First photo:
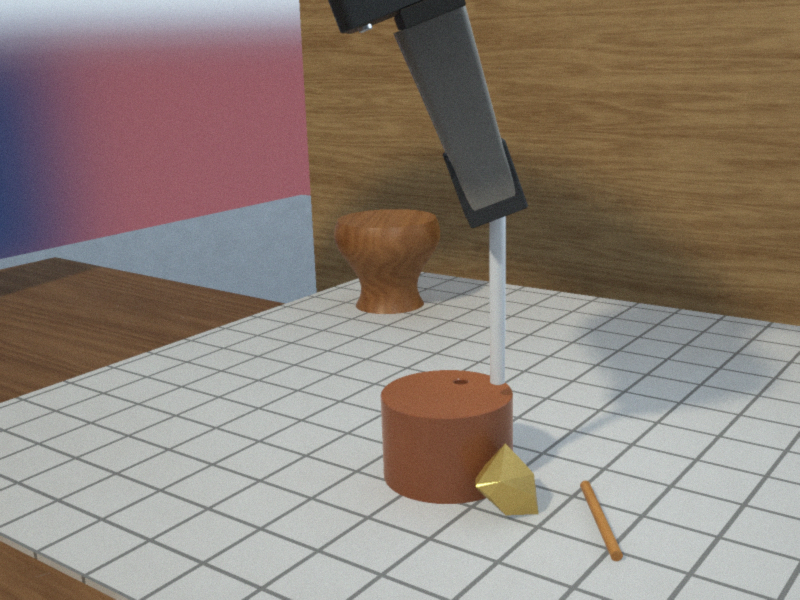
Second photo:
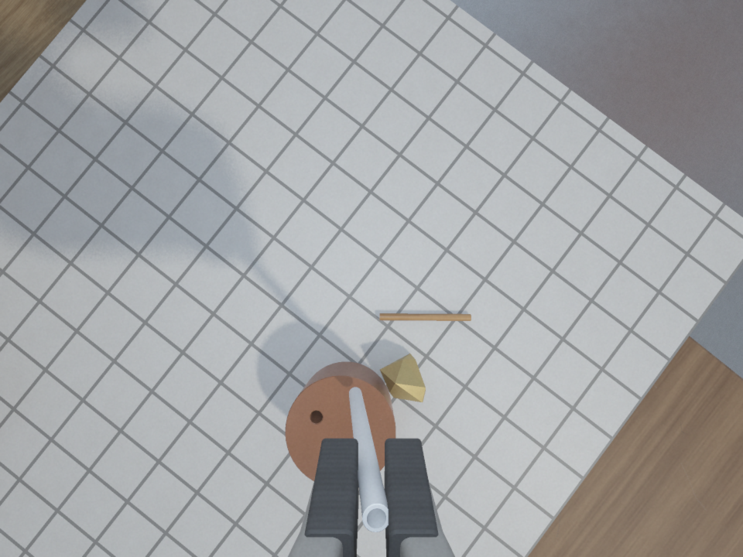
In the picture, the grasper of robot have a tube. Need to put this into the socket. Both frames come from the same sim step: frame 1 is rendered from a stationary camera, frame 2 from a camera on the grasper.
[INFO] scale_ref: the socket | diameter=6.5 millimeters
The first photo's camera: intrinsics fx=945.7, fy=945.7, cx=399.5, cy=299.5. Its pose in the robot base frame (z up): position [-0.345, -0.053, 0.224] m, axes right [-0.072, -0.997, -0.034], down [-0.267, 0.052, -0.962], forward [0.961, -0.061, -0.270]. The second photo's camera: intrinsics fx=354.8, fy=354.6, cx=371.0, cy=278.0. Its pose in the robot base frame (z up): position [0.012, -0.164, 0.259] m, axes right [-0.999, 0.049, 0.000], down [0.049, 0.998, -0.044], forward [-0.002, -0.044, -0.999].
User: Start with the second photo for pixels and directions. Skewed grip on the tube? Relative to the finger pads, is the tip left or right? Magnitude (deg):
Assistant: Left, 5 degrees

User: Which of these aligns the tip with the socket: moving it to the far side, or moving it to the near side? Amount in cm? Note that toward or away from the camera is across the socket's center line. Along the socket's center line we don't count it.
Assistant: Far side, 1.9 cm

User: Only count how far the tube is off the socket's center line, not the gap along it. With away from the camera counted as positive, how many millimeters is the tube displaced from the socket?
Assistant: -19 mm

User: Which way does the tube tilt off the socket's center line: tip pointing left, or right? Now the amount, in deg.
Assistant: Left, 5 degrees

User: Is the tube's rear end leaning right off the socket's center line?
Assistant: Yes

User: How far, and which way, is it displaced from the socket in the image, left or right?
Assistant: 15 mm right

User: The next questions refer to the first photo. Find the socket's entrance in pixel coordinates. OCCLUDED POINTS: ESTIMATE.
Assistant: (460, 381)

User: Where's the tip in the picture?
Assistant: (497, 381)

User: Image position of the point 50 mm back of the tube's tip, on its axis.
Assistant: (497, 268)

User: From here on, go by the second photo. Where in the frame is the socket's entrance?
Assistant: (316, 417)

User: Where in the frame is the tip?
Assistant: (355, 393)

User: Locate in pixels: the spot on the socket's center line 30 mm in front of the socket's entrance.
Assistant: (305, 441)

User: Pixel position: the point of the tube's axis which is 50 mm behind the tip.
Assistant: (362, 434)

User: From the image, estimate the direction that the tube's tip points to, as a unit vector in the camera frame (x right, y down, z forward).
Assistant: [-0.09, 0.04, 0.99]

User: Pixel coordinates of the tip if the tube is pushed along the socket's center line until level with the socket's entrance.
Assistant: (355, 389)

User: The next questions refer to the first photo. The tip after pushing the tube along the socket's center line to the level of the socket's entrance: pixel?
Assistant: (497, 397)
